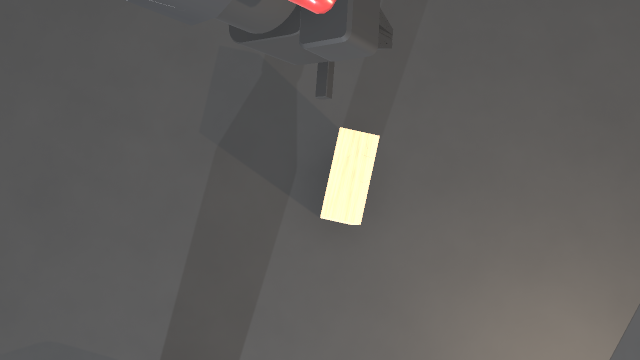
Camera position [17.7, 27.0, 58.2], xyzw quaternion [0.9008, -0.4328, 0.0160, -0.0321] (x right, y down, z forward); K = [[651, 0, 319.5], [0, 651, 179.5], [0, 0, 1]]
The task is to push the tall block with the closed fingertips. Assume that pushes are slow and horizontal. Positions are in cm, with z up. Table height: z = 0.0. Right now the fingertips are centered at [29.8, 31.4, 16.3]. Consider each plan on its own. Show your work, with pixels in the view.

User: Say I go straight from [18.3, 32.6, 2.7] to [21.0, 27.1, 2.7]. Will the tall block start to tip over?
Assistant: Center of mass: [346, 181]
Path: [272, 179] to [343, 195]
The push is 2.7 cm up, and the edge of the base is 1.6 cm past the center of mass.
Tipping takes table friction over about 0.6, and most tables have less.
Answer: No

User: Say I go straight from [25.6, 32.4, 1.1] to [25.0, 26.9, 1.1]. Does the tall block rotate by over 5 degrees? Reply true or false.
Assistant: Center of mass: [346, 181]
Path: [327, 118] to [371, 161]
Looking along the push, its line passes 3.2 cm left of the center of mass.
Pushing on the left turns it clockwise.
Answer: true
